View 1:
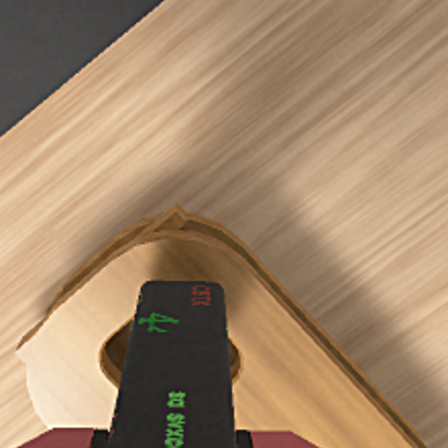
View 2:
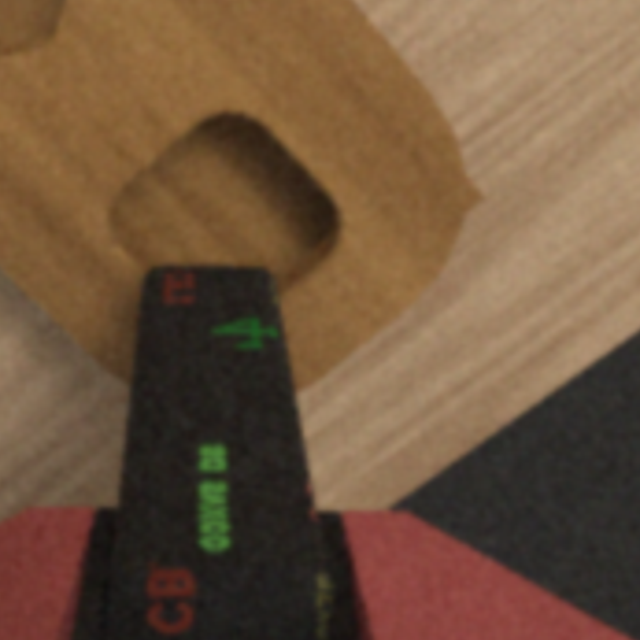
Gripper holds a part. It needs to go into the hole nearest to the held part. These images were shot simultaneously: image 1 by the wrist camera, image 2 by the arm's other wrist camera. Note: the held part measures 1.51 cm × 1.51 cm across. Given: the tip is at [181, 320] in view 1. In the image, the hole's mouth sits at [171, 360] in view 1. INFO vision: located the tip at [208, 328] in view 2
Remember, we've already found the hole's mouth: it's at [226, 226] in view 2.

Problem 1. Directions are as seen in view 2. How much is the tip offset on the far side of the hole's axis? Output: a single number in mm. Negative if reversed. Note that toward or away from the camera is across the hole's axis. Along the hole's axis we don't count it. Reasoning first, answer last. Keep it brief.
View 2: tip at [208, 328], hole at [226, 226]
View 1: tip at [181, 320], hole at [171, 360]
Let g be the gap along the axis, d the offset away from view 2's camera, and s the offset to the right in view 2
s ≈ -2.2 mm
In view 2 it looks 11.4 mm out along the axis: 0.32 g + 0.95 d + 0.02 s = 11.4
In view 1 it looks -7.2 mm out along the axis: 0.42 g - 0.91 d + 0.06 s = -7.2
Solving: g = 5.4 mm, d = 10.2 mm
Final answer: 10.2
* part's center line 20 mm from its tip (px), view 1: [178, 370]
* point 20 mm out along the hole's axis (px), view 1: [168, 412]
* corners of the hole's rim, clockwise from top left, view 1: [89, 356], [175, 283], [253, 365], [167, 435]
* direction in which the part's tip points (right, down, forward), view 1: [0.02, -0.24, 0.97]
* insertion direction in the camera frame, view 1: [0.01, -0.23, 0.97]
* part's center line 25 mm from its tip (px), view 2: [211, 432]
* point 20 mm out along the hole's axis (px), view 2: [228, 290]
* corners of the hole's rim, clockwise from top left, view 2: [90, 220], [232, 94], [360, 231], [219, 350]
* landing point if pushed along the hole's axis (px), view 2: [208, 309]
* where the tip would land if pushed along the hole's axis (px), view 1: [182, 309]
